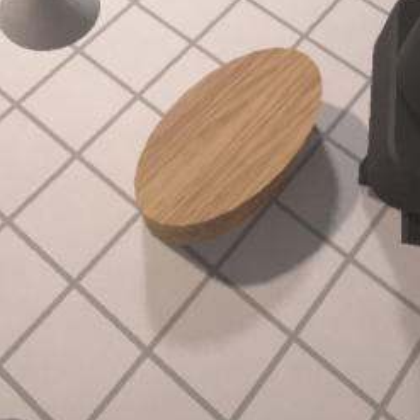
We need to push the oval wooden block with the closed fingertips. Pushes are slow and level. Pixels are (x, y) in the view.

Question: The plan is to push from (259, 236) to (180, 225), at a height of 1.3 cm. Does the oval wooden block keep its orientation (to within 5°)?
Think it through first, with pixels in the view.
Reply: In the view, it goes mostly left.
The center of mass is at (231, 144). Projected to the push's height, it's at (230, 148).
The push's line passes below the center of mass.
Pushing left, below the center of mass, turns it clockwise.
Answer: No
